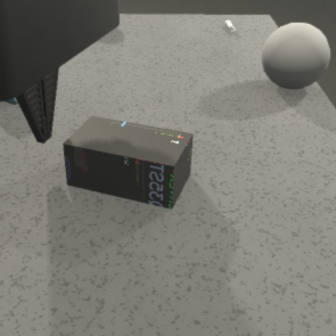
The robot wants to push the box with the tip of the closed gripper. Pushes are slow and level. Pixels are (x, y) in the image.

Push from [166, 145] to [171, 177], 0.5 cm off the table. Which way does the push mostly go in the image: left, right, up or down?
down

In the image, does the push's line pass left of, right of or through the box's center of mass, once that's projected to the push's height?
Right of it

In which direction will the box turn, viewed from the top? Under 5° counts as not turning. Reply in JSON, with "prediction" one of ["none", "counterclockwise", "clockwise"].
{"prediction": "clockwise"}
